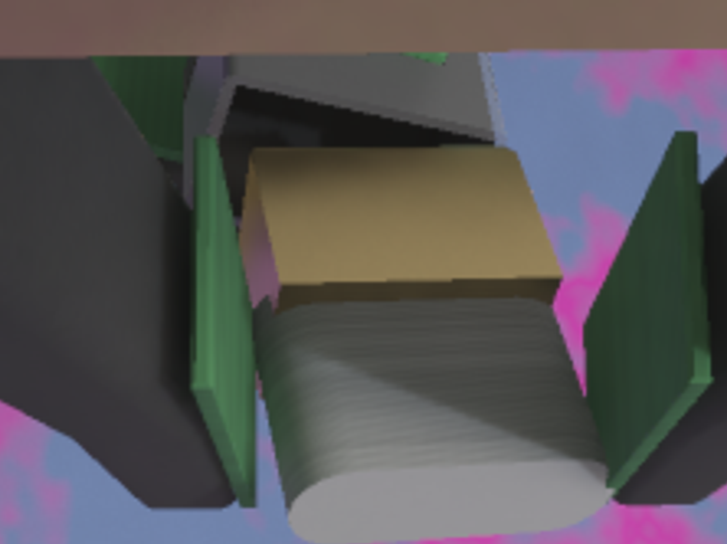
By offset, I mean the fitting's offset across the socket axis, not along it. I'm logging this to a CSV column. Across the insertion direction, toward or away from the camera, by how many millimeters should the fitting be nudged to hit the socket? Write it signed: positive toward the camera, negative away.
-1.1
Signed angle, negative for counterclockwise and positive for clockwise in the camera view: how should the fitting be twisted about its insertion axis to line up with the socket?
9.3°
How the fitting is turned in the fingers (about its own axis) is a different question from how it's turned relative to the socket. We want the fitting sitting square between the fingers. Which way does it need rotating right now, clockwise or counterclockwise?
It needs rotating counterclockwise, by 9.8°.
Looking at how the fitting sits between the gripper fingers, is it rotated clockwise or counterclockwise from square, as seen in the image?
Clockwise
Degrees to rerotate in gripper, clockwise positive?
-9.8°
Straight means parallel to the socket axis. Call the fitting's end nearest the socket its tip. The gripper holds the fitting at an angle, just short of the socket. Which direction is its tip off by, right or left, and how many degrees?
Left, 6.5 degrees
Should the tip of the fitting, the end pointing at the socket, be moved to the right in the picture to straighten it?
Yes
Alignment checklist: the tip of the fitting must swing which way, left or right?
right
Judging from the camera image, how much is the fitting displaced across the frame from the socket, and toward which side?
2.4 mm toward the right
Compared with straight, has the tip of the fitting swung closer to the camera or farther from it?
closer
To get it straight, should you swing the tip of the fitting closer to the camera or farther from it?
farther
